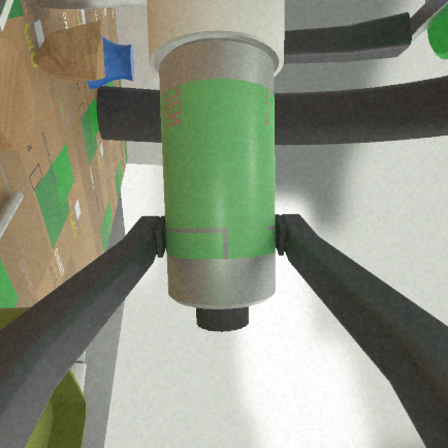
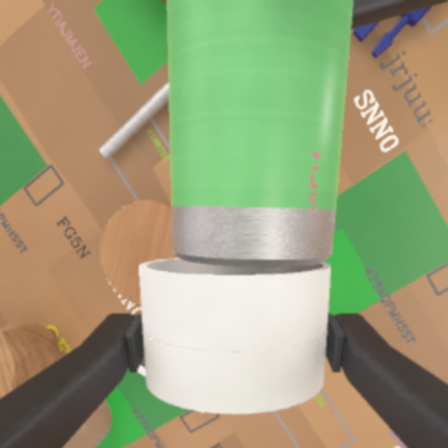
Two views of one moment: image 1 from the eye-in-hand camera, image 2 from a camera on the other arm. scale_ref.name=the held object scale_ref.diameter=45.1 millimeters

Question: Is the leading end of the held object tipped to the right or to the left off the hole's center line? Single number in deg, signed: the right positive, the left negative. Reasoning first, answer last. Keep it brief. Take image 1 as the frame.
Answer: Leading end at [216, 67]
50 mm back along its center line: [219, 194]
If it were straight, that would be at [218, 194]
The difference has a component of 1.2 px to the right
At about 2.41 px/mm, that's 1.2 / 2.41 = 0.5 mm
Its rear end leans asin(0.5 / 50) = 1° that way, so its leading end points to the left
So: -1
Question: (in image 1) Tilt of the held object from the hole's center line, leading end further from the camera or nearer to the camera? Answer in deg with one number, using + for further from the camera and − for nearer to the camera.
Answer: +1
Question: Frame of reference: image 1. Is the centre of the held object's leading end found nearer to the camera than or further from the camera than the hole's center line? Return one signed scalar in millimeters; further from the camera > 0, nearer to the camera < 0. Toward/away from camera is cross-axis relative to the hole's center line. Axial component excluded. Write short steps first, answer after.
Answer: Image 1: leading end at [216, 67], hole at [216, 68]
Image 2: leading end at [251, 258], hole at [234, 264]
Let g be the gap along the axis, d the offset away from image 1's camera, and s the offset to the right in image 1
s ≈ -0.1 mm
In image 1 it looks -0.4 mm out along the axis: 0.92 g + 0.39 d = -0.4
In image 2 it looks 4.8 mm across the axis (right is positive): -1.0 d = 4.8
Solving: g = 1.6 mm, d = -4.8 mm
So: -4.8
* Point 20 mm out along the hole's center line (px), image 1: [217, 118]
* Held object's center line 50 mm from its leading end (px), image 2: [257, 59]
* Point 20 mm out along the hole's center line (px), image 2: [234, 190]
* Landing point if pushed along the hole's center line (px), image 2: [251, 264]
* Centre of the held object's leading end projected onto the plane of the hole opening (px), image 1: [216, 62]
